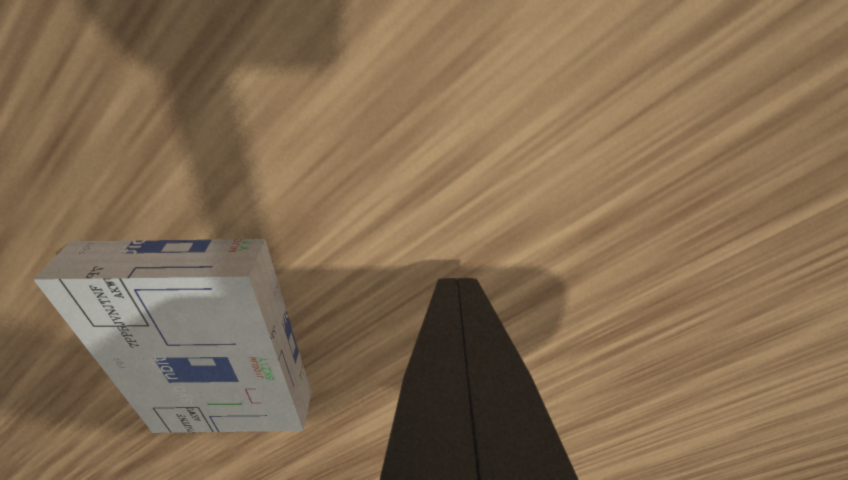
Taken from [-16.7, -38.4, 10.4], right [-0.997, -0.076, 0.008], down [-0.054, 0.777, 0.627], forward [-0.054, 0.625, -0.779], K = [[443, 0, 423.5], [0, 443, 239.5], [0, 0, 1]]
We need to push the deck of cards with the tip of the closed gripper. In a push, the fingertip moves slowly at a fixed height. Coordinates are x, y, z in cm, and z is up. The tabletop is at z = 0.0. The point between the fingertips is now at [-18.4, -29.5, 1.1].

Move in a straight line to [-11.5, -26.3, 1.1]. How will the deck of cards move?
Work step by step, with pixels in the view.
The push goes from [456, 283] to [237, 342].
In the view, it goes mostly left.
The center of mass is at [201, 348]. Projected to the push's height, it's at [198, 355].
The push's line passes through the center of mass.
Pushing left, through the center of mass, slides it with almost no turn.
Answer: It slides along with almost no turn.

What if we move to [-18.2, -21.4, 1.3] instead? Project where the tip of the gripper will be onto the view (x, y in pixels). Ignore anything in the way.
[428, 430]
